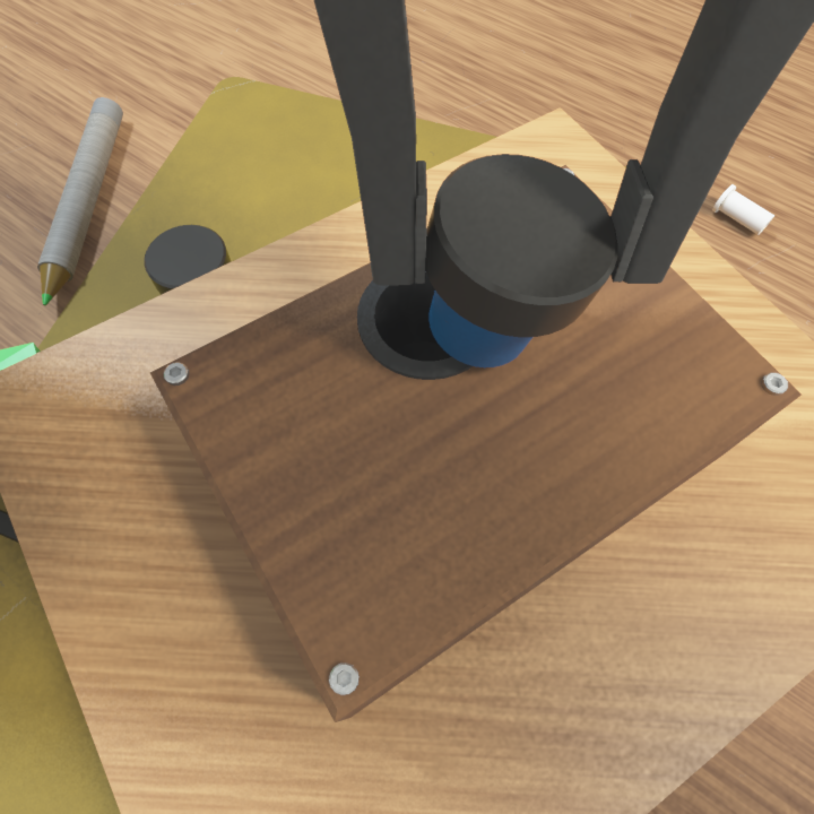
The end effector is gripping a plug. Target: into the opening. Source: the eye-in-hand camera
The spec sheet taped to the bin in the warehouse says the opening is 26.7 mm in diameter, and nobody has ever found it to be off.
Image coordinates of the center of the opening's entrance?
(427, 315)
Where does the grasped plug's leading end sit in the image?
(479, 322)
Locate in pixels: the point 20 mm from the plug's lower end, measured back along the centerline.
(504, 271)
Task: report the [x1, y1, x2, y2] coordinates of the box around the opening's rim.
[374, 272, 480, 361]
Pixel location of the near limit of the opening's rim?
(420, 360)
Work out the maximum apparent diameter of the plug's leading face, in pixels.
102
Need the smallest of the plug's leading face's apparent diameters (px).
83
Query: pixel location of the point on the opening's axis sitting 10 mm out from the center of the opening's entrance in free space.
(429, 291)
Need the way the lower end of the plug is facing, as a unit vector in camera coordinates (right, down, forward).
[-0.16, 0.42, 0.89]
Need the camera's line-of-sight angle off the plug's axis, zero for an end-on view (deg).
36.8
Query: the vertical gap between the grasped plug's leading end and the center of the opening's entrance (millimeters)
4.7
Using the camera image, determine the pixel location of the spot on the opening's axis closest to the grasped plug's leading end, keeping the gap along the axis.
(428, 304)
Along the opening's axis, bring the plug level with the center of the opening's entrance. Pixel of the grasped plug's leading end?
(477, 333)
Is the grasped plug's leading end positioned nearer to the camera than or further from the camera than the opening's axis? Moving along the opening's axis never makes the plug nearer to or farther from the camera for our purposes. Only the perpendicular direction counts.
Nearer
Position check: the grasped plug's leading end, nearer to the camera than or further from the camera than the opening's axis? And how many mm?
3.4 mm nearer
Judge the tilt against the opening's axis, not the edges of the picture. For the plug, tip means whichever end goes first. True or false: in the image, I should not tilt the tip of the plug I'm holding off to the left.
True
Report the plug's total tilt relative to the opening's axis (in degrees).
8.8
